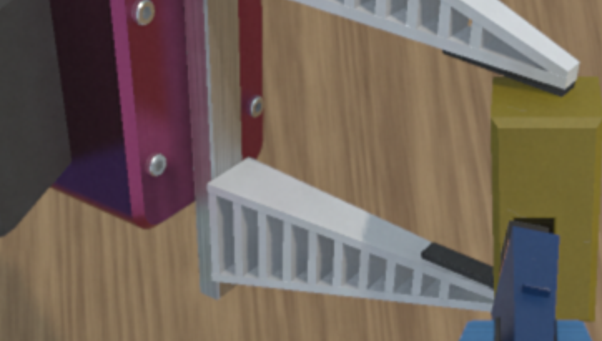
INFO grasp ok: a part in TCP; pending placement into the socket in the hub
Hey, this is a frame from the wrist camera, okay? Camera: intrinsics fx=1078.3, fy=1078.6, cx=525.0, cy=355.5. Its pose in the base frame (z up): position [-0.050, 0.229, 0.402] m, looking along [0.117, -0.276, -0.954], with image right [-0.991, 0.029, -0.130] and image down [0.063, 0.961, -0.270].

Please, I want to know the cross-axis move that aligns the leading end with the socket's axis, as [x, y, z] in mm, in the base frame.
[-0.5, 6.2, -8.1]
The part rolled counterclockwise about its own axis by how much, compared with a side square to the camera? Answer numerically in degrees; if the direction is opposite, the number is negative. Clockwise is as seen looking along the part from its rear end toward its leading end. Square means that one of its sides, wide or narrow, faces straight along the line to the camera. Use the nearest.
-13
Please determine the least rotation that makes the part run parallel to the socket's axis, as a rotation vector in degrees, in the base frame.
[2, 0, 0]
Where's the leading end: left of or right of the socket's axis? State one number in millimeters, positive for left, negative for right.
+1.7
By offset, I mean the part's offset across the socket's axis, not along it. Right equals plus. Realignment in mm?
1.7 mm
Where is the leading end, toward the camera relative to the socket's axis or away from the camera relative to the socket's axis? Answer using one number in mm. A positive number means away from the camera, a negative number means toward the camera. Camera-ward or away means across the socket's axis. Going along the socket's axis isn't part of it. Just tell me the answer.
-10.1
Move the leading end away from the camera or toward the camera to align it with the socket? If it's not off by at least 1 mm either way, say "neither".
away
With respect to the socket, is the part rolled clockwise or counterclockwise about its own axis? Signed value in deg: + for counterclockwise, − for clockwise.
-13
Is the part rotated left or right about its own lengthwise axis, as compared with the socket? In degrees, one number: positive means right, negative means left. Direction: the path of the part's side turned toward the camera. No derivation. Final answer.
+13
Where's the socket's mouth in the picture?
[533, 237]
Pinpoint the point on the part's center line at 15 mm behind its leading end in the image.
[524, 285]
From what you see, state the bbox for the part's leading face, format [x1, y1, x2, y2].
[507, 220, 541, 249]
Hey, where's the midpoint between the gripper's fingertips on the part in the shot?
[525, 334]
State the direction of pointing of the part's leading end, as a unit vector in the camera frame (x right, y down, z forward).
[0.00, -0.61, 0.79]
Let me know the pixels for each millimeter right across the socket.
5.4
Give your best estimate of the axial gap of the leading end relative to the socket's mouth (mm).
16.9
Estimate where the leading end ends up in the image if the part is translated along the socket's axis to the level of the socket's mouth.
[524, 188]
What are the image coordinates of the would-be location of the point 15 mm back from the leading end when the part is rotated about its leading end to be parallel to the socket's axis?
[524, 282]
